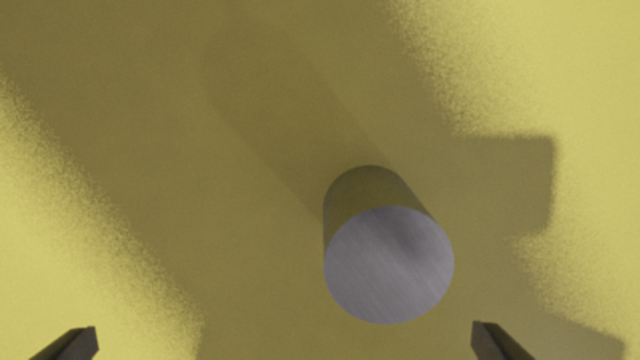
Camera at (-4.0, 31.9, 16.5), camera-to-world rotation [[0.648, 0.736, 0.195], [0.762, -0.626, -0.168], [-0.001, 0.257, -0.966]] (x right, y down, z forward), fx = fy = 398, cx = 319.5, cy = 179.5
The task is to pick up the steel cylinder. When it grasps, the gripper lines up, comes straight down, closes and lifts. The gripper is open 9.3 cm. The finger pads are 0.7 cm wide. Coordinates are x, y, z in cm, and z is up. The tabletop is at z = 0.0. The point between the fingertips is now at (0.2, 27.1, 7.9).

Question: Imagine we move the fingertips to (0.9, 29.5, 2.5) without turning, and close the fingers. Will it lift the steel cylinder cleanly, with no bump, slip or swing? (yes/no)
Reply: yes

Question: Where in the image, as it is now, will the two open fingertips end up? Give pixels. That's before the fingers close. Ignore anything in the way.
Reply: (232, 222) and (480, 218)

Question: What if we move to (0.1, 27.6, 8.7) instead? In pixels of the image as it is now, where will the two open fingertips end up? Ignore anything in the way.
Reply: (89, 343) and (498, 338)

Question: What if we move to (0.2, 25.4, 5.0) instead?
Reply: (110, 310) and (393, 307)

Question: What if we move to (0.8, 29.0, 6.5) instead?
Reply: (186, 280) and (520, 276)

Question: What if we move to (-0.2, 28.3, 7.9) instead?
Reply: (118, 301) and (500, 296)

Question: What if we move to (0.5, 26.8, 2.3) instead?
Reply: (176, 256) and (416, 253)

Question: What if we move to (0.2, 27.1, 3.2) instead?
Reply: (168, 254) and (423, 251)

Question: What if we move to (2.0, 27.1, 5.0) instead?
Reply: (187, 318) and (471, 315)

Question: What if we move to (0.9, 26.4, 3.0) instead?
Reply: (169, 278) and (418, 275)
